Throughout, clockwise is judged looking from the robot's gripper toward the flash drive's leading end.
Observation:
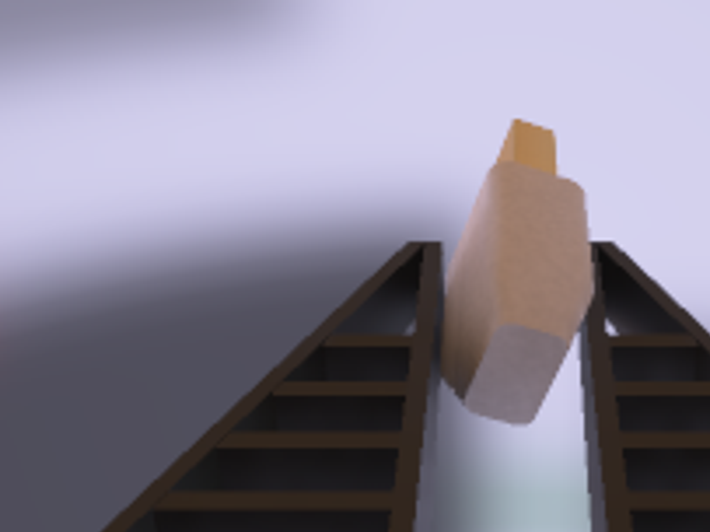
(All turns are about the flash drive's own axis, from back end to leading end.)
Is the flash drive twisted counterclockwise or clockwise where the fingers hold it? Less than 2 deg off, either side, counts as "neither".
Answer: clockwise
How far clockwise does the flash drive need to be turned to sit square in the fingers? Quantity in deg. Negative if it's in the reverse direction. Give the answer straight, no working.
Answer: -20
